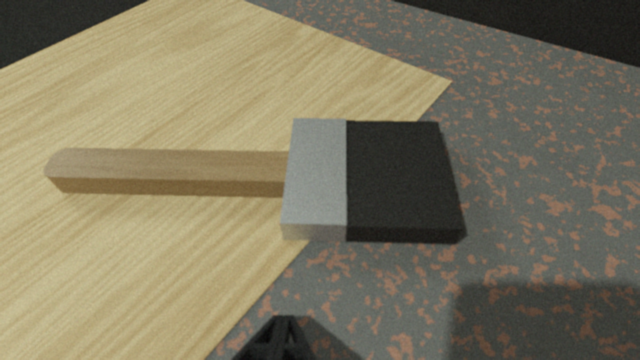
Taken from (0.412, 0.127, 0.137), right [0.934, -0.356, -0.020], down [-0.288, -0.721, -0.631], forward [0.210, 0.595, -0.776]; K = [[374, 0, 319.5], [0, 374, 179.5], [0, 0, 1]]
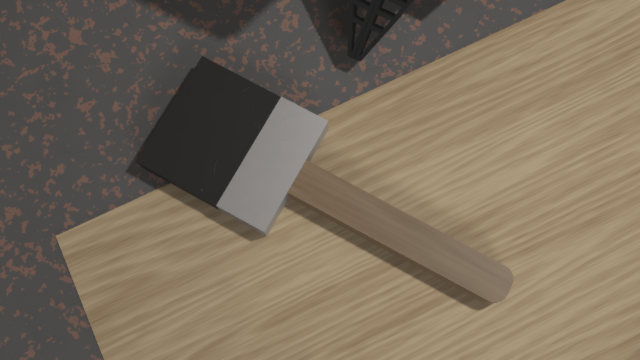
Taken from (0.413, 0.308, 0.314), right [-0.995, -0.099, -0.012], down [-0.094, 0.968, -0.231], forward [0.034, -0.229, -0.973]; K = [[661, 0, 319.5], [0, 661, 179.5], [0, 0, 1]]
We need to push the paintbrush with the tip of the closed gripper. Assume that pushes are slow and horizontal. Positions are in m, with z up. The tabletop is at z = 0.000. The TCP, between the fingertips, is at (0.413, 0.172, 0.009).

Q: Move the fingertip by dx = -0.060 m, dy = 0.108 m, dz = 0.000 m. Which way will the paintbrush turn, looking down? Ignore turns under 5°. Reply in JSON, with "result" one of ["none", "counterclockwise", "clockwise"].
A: {"result": "clockwise"}

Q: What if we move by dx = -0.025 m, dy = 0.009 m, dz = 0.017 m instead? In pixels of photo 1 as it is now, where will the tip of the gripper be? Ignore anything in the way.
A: (192, 303)

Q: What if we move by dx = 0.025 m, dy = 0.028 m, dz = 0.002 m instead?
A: (323, 229)
